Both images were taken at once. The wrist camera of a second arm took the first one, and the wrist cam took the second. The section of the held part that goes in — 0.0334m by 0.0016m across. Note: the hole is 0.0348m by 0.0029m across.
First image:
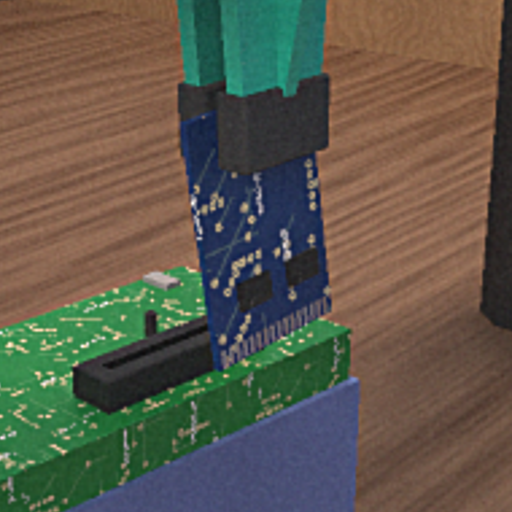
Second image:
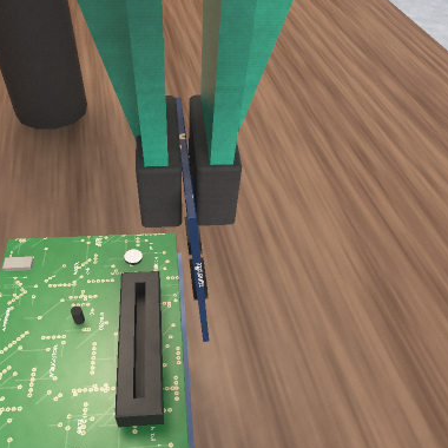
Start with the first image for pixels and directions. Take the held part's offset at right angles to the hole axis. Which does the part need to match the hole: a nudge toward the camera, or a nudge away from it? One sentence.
It needs a nudge away from the camera.
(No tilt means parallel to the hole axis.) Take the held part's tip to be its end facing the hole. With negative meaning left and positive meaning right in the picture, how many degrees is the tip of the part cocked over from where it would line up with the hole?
7.0°
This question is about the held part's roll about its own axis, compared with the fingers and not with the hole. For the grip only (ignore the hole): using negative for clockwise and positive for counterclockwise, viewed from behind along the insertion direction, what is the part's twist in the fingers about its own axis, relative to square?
1.6°
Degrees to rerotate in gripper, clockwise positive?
+1.6°
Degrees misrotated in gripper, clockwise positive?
-1.6°
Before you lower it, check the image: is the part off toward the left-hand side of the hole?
No
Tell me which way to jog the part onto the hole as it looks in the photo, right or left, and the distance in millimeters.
Left, 21.3 millimeters
